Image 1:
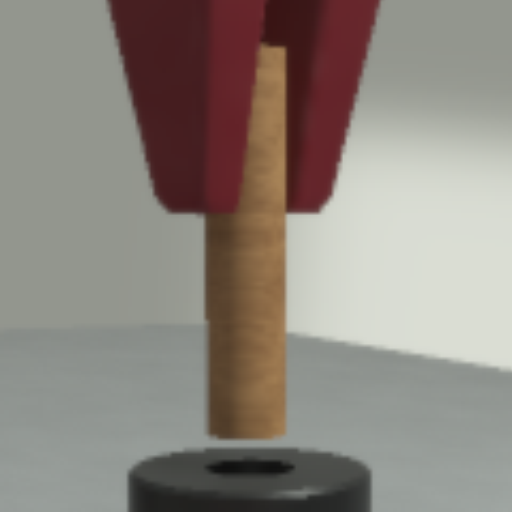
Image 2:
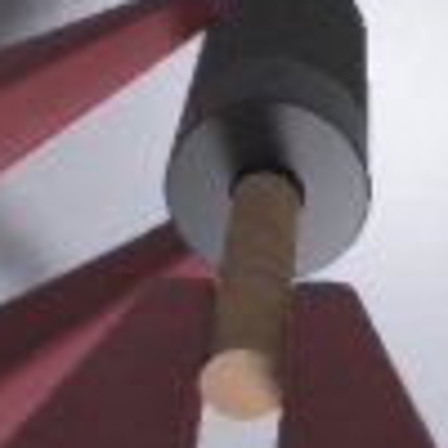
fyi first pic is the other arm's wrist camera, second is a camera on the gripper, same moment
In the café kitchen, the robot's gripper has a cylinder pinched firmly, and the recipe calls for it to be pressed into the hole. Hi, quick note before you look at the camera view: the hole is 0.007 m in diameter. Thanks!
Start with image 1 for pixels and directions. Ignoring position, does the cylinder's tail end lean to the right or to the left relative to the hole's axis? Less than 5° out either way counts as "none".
none
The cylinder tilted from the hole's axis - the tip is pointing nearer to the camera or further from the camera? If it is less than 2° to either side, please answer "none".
none
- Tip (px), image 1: (246, 433)
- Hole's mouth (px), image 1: (249, 467)
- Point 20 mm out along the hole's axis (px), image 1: (249, 210)
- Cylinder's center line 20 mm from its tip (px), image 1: (245, 175)
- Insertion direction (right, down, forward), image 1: [0.00, 0.99, 0.12]
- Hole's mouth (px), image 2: (266, 194)
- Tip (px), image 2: (265, 203)
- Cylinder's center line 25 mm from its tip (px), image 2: (247, 351)
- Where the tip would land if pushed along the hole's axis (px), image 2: (266, 190)
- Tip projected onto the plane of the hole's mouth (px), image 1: (246, 467)
